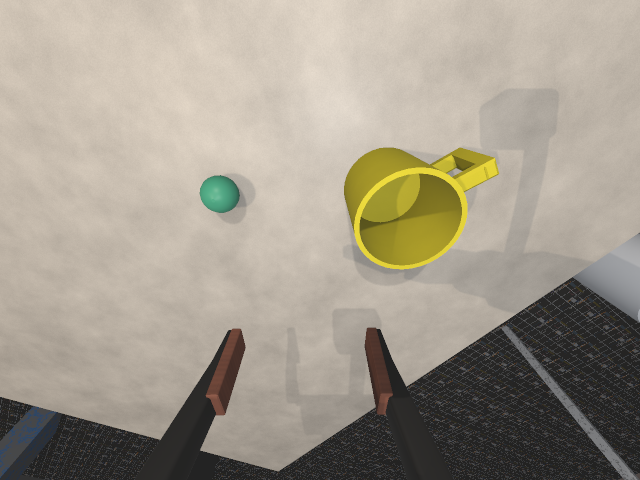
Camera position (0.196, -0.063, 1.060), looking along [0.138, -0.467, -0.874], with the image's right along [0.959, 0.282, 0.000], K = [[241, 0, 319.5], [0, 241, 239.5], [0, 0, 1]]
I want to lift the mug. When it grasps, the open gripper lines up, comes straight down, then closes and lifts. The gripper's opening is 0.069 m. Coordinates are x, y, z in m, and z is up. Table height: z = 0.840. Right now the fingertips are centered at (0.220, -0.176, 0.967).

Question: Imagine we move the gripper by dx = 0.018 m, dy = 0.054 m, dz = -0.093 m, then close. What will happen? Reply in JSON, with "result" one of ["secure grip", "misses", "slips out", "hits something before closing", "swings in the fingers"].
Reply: {"result": "secure grip"}

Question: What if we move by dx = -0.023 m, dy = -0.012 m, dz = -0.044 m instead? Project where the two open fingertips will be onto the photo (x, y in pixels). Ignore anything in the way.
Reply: (227, 292) and (320, 291)

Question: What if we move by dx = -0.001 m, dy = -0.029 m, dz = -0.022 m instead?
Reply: (245, 337) and (343, 336)
